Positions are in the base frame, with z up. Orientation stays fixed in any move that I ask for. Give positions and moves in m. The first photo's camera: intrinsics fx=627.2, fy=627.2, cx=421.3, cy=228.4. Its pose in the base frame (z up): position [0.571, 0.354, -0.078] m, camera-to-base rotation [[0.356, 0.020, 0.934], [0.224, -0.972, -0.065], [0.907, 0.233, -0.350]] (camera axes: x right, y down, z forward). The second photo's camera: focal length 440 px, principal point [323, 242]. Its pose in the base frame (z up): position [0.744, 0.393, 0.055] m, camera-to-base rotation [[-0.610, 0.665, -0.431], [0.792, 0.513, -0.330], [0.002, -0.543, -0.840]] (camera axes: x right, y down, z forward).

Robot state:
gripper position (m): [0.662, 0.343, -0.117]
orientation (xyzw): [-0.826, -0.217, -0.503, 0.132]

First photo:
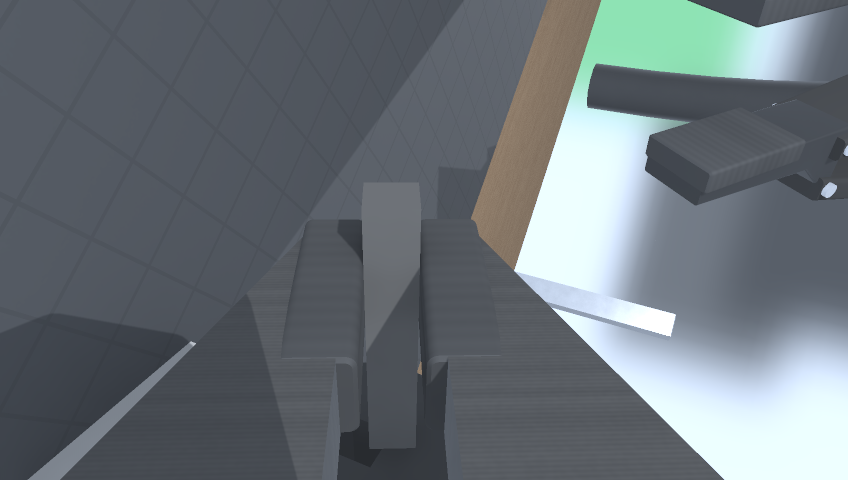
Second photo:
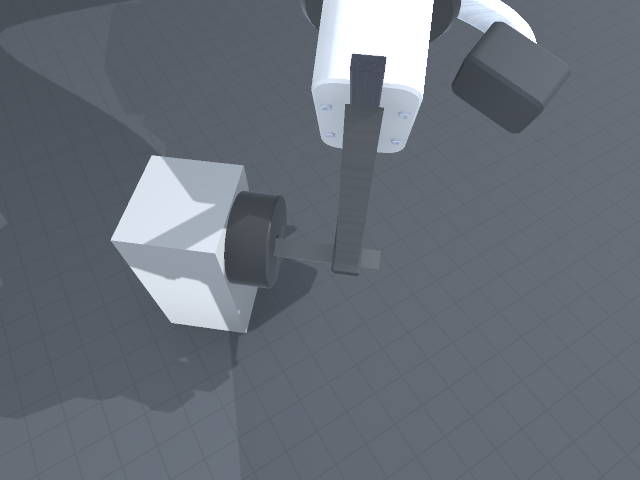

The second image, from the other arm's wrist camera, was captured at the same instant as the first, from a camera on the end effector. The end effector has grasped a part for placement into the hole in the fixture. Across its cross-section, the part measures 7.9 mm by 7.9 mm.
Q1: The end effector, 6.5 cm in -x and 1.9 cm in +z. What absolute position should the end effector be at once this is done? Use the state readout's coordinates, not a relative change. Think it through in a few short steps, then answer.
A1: Now at [0.662, 0.343, -0.117]
Move by [-0.065, 0.000, 0.019]
x: 0.662 - 0.065 = 0.597
y: 0.343 + 0.000 = 0.343
z: -0.117 + 0.019 = -0.098
Final answer: [0.597, 0.343, -0.098]
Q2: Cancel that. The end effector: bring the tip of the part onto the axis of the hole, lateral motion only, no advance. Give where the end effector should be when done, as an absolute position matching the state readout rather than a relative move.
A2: [0.659, 0.341, -0.121]
